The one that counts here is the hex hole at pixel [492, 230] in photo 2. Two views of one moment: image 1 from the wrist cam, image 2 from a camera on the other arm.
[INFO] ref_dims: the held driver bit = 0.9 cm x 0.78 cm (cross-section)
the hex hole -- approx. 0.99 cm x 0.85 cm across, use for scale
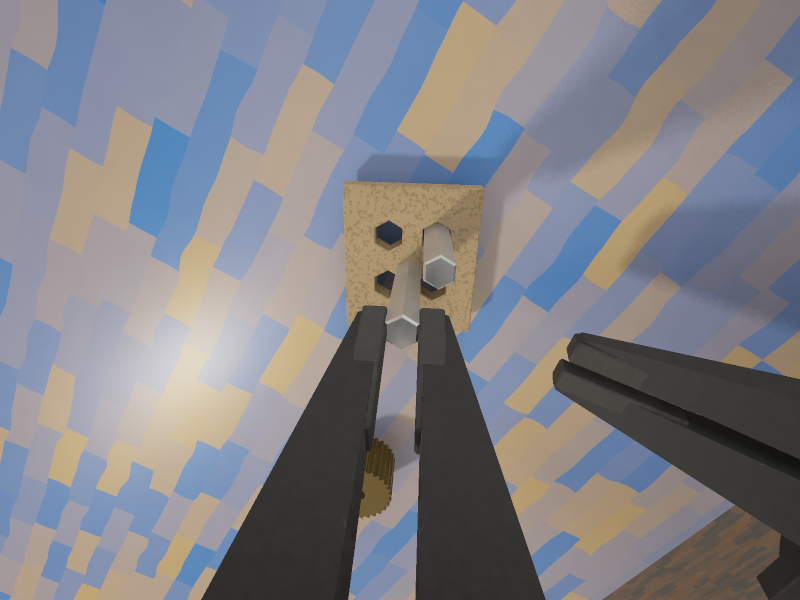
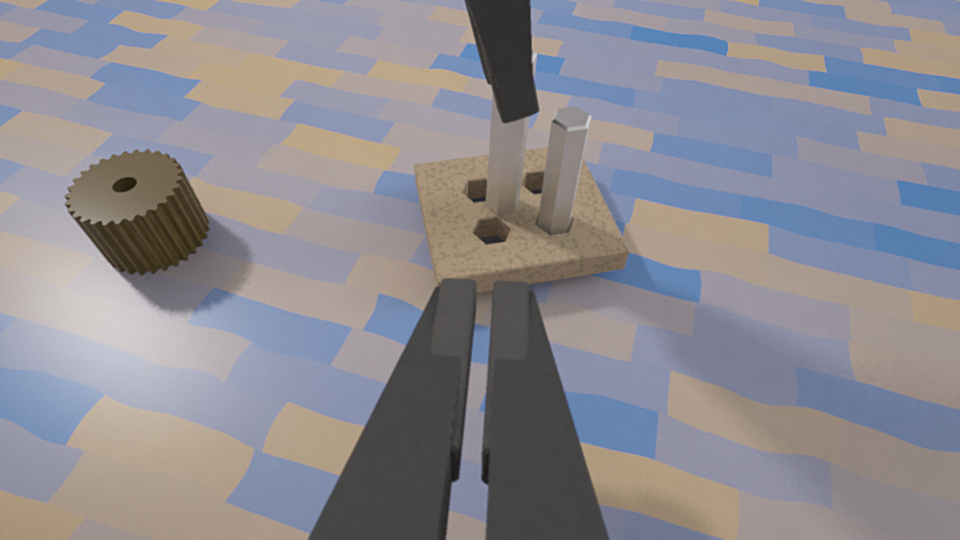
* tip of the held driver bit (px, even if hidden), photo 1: (408, 272)
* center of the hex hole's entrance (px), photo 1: (433, 286)
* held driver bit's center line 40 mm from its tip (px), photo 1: (402, 327)
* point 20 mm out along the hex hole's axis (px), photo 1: (434, 312)
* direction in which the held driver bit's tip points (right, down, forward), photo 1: [0.06, -0.38, 0.92]
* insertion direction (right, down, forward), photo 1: [0.06, -0.40, 0.91]
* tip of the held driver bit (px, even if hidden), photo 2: (502, 204)
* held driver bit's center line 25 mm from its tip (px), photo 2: (509, 126)
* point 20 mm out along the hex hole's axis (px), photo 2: (494, 170)
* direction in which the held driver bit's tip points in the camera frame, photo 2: [-0.04, 0.63, 0.78]
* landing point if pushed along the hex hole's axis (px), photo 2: (502, 204)
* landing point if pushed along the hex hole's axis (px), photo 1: (408, 272)
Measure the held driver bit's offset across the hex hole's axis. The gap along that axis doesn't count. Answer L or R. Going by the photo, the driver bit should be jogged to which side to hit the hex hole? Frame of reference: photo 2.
L
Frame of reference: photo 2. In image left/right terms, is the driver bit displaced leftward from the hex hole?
No
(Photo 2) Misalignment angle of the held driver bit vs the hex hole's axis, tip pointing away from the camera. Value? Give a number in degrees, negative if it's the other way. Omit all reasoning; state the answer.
0
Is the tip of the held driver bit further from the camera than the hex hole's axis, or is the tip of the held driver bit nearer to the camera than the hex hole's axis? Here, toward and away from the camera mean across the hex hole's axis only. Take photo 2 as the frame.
further
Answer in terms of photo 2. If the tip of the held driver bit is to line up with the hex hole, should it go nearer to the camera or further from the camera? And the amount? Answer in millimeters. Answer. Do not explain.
nearer, 9.2 mm
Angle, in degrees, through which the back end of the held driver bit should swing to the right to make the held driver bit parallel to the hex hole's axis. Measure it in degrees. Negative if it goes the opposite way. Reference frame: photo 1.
0
